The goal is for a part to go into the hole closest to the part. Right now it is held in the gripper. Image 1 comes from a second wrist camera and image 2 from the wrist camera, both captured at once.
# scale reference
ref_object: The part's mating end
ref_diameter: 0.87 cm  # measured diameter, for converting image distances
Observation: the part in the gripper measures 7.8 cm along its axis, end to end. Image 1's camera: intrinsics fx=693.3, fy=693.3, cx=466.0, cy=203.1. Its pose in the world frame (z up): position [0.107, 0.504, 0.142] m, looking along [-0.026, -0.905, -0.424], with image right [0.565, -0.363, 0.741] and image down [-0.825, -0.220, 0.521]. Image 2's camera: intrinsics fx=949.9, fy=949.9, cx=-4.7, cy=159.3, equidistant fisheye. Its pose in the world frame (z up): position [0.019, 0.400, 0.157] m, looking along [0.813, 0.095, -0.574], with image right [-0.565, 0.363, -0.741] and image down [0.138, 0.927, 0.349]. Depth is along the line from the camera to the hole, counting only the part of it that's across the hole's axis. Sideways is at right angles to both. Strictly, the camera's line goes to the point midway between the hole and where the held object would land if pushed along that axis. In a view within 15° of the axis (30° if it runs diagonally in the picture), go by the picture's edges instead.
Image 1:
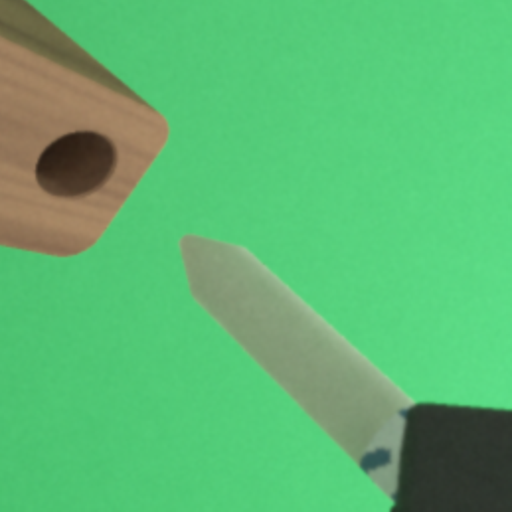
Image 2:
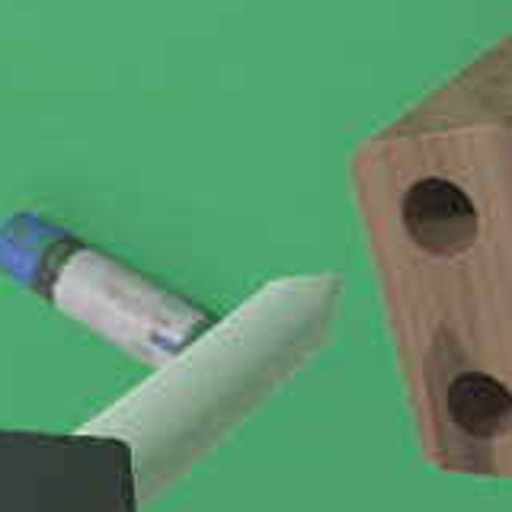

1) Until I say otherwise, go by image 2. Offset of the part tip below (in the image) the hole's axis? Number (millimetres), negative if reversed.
-3.1
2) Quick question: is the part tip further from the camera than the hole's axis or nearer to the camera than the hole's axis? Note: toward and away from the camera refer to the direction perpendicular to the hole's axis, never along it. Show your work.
Image 2: leading end at (333, 282), hole at (438, 219)
Image 1: leading end at (186, 240), hole at (77, 166)
Let g be the gap along the axis, d the offset away from image 2's camera, and s the offset downward in image 2
s ≈ -3.1 mm
In image 2 it looks 13.0 mm out along the axis: 0.57 g + 0.82 d + 0.02 s = 13.0
In image 1 it looks 15.4 mm out along the axis: 0.65 g - 0.62 d - 0.44 s = 15.4
Solving: g = 22.1 mm, d = 0.6 mm
So: further
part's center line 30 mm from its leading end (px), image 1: (337, 386)
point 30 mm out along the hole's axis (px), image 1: (199, 287)
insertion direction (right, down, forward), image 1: [-0.74, -0.52, 0.42]
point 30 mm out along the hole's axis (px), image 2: (317, 335)
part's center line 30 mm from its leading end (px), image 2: (159, 429)
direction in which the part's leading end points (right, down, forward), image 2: [0.74, -0.35, 0.58]
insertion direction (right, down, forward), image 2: [0.74, -0.35, 0.57]
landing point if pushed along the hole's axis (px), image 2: (419, 204)
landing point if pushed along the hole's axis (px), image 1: (99, 157)
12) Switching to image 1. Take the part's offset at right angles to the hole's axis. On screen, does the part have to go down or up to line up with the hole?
Down
